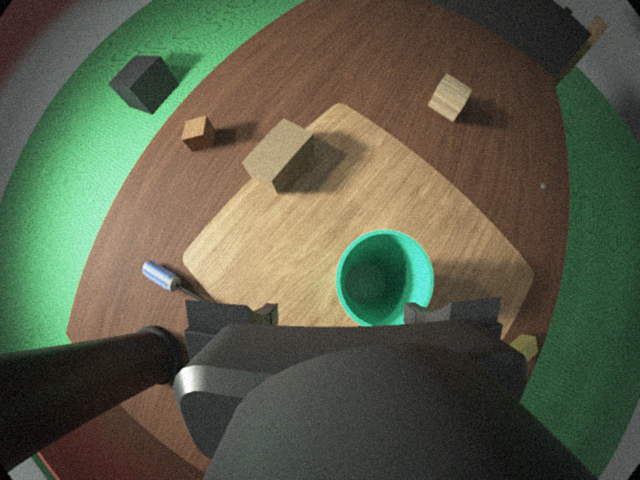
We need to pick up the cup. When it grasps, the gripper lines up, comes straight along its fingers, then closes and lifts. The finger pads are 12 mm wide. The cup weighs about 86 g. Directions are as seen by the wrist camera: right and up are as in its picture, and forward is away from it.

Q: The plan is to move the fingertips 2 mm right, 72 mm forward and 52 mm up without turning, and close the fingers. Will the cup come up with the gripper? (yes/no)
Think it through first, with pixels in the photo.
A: Open fingertips: (294, 227) and (378, 227)
Their height above the table: 111 mm
Way in: a finger hits the cup at (379, 234).
Answer: no

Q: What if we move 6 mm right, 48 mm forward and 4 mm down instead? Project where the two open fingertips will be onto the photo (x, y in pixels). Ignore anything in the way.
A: (297, 300) and (390, 299)

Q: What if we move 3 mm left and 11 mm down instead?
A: (273, 330) and (397, 329)

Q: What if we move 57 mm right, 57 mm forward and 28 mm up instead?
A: (363, 256) and (444, 255)

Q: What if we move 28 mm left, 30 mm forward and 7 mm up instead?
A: (245, 289) and (349, 291)

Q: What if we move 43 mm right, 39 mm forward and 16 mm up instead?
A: (348, 274) and (439, 272)

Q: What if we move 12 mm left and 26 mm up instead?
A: (256, 267) and (385, 267)

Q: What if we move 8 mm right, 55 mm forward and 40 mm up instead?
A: (300, 240) and (391, 240)

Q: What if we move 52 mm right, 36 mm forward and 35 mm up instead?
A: (361, 247) and (451, 247)
